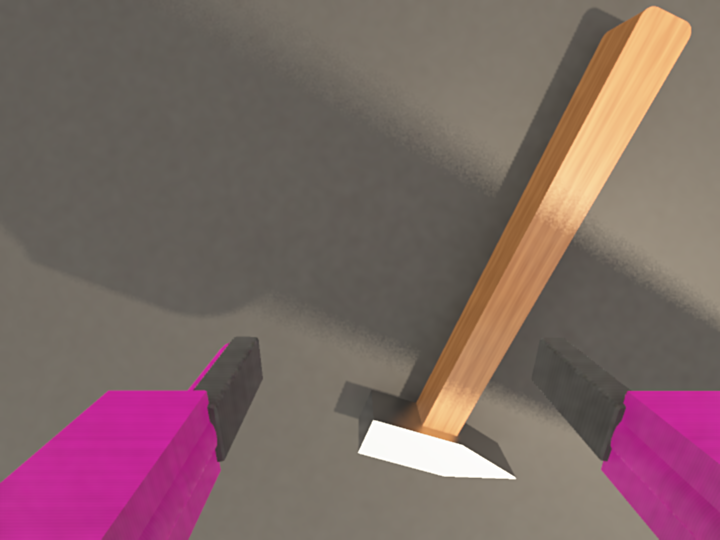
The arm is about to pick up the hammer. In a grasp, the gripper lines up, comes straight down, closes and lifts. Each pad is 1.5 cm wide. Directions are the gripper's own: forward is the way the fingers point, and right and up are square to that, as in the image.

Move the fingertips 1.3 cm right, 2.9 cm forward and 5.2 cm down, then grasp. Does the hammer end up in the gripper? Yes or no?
Yes

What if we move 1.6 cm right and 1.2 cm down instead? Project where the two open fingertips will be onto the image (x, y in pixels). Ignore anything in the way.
(307, 388) and (570, 388)

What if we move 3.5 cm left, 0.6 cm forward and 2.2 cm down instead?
(182, 398) and (428, 398)

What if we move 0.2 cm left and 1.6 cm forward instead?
(268, 335) and (506, 336)

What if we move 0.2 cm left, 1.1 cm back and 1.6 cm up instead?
(237, 333) and (560, 334)
